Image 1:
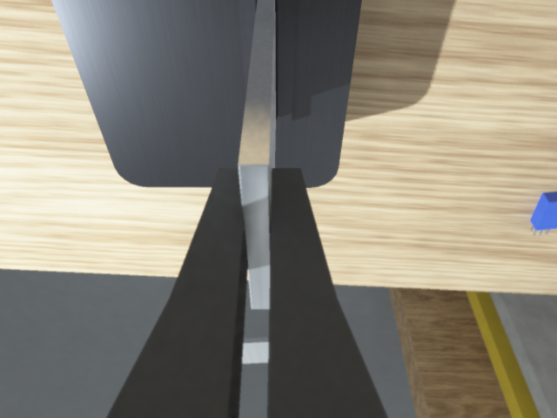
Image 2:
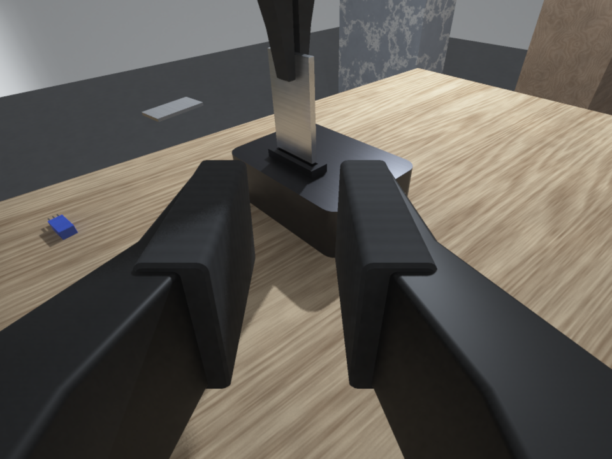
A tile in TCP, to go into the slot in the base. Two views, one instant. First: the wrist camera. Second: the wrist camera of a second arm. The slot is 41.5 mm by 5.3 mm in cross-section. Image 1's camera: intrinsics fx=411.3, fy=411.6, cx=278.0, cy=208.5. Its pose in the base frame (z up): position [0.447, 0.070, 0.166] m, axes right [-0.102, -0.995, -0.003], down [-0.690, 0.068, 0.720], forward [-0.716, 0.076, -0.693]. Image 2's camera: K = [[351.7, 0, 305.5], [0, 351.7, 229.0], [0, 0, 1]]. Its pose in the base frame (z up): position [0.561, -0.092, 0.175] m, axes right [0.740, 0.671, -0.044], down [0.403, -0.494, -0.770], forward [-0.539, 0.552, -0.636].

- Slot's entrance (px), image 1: [268, 61]
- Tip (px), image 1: [268, 64]
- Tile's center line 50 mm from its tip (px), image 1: [262, 173]
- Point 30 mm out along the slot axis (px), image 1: [265, 117]
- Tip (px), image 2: [296, 154]
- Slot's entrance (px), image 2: [296, 155]
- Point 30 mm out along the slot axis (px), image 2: [293, 117]
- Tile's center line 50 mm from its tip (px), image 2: [291, 86]
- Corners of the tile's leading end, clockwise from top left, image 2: [277, 146], [281, 144], [316, 162], [312, 164]
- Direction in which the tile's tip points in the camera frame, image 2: [0.04, 0.77, 0.63]
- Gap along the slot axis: 1.5 mm
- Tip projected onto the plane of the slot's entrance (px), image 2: [296, 155]
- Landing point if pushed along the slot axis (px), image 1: [268, 61]
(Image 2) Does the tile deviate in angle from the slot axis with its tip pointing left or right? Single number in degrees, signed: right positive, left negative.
0
